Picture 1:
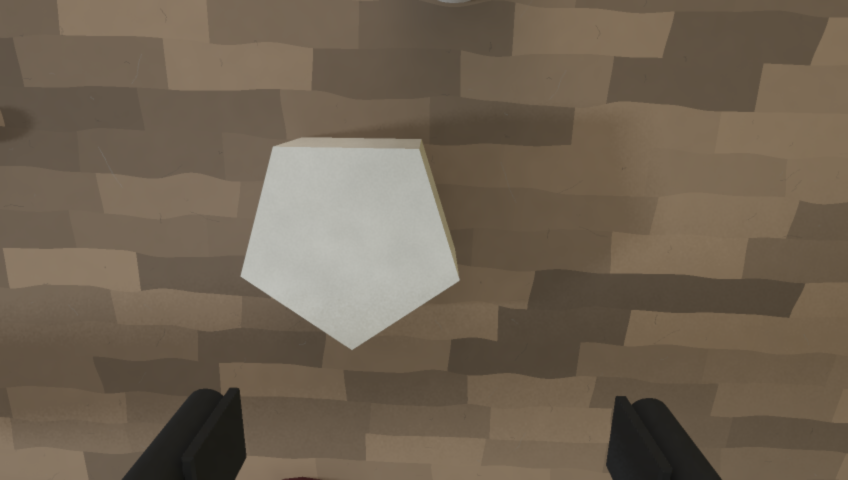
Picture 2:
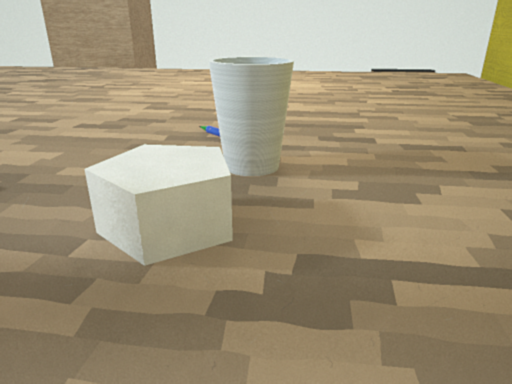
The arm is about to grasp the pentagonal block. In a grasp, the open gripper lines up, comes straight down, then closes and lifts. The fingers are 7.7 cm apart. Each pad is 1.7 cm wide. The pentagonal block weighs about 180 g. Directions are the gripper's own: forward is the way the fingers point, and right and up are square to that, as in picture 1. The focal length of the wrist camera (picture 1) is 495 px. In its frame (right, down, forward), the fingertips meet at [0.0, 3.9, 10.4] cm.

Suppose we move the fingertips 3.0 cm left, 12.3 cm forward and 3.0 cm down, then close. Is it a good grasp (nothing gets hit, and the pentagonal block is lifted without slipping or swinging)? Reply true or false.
false

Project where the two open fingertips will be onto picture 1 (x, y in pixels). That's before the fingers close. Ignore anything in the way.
[281, 310] and [446, 313]

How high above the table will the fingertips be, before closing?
1.1 cm
